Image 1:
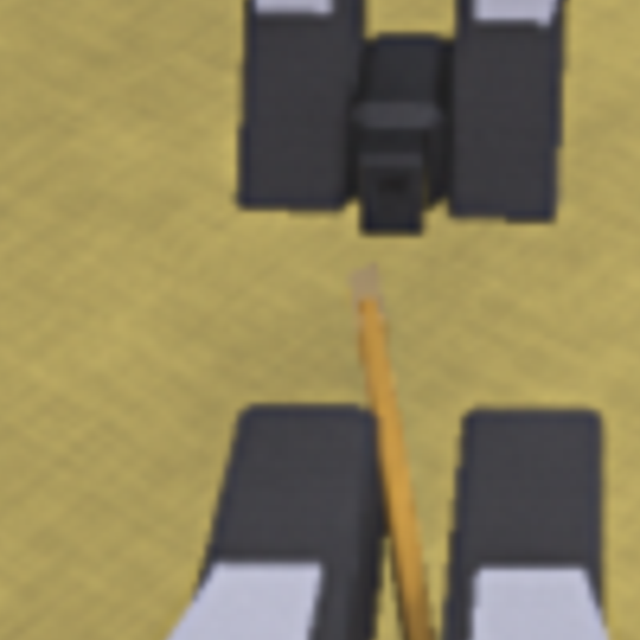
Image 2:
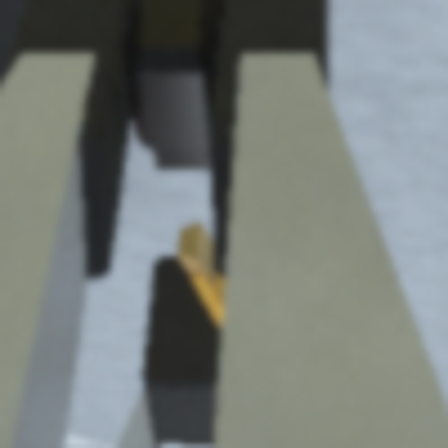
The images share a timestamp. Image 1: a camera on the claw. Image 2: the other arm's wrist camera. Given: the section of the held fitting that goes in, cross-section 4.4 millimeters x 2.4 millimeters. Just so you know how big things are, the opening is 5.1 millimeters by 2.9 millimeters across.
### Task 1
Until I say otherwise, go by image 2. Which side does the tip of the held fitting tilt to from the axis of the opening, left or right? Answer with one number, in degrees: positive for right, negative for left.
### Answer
-11
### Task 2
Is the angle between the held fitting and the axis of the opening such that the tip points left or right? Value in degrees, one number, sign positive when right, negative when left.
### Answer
-11
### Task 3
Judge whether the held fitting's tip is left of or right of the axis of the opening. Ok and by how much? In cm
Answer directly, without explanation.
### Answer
left, 0.12 cm
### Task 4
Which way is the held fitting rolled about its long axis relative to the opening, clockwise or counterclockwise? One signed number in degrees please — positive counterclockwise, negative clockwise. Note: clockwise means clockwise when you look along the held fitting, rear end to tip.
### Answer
1
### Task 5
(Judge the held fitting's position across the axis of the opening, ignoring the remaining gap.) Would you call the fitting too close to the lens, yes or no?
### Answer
Yes
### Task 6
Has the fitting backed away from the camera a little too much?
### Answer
No
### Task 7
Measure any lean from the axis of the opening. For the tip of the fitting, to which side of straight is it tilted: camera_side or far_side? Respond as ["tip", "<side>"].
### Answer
["tip", "camera_side"]
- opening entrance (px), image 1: (390, 198)
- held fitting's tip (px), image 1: (362, 284)
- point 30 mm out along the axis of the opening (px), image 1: (358, 390)
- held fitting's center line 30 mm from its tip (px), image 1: (402, 536)
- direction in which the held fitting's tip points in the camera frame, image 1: [-0.17, -0.41, 0.90]
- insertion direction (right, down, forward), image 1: [0.02, -0.33, 0.94]
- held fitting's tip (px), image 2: (187, 240)
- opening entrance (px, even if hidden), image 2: (186, 135)
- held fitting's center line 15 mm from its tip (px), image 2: (219, 288)
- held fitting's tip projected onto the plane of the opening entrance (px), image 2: (177, 158)
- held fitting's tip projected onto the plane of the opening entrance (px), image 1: (382, 173)
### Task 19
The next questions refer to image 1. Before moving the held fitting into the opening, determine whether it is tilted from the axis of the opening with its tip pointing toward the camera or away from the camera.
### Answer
toward
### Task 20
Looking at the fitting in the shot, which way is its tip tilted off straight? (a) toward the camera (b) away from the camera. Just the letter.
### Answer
a
